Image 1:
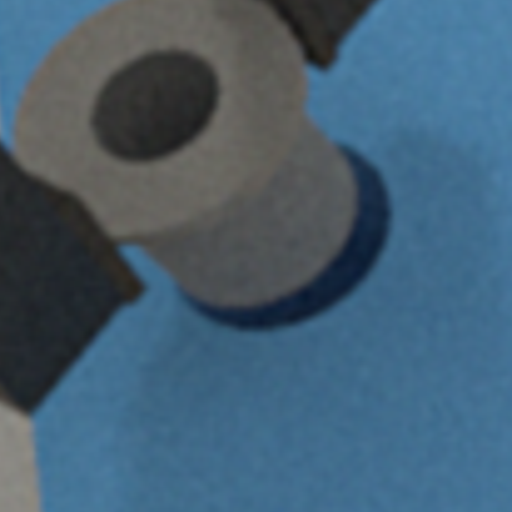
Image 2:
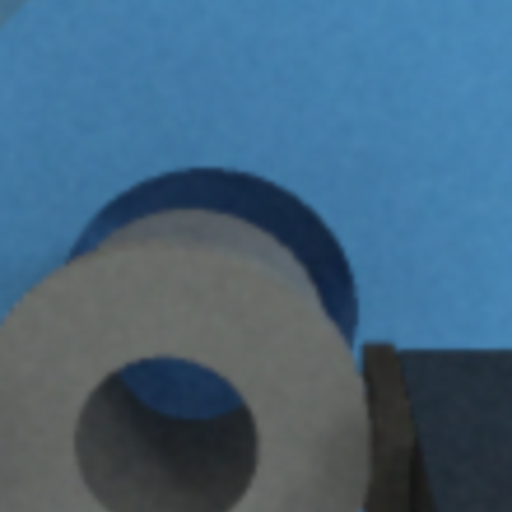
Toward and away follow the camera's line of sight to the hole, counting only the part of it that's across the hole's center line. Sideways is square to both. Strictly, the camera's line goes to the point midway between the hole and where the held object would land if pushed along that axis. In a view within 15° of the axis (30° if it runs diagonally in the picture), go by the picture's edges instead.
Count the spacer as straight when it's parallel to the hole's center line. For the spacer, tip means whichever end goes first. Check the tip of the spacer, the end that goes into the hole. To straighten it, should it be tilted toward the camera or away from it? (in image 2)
Toward the camera

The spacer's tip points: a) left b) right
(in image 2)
b

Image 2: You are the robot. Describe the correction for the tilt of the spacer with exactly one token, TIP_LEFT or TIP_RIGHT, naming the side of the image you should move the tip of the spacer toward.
TIP_LEFT

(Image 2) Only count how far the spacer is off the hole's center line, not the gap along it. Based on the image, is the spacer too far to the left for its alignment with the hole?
Yes
